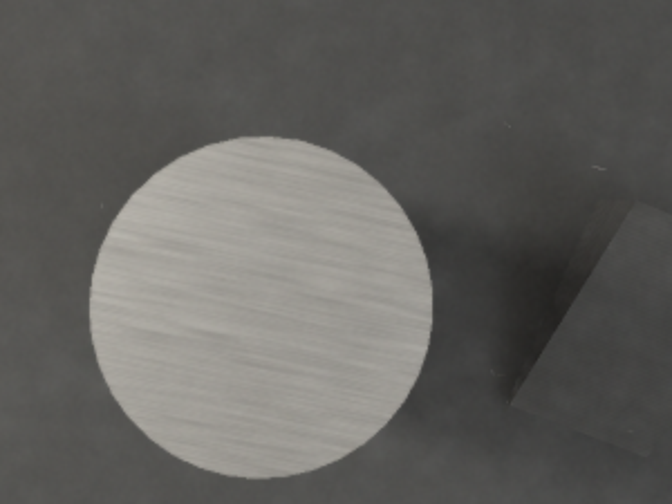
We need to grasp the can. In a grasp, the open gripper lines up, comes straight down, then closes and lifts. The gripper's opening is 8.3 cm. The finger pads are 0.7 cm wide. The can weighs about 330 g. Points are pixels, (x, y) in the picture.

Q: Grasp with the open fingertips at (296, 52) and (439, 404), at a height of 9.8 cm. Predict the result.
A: It slips out as the fingers close.
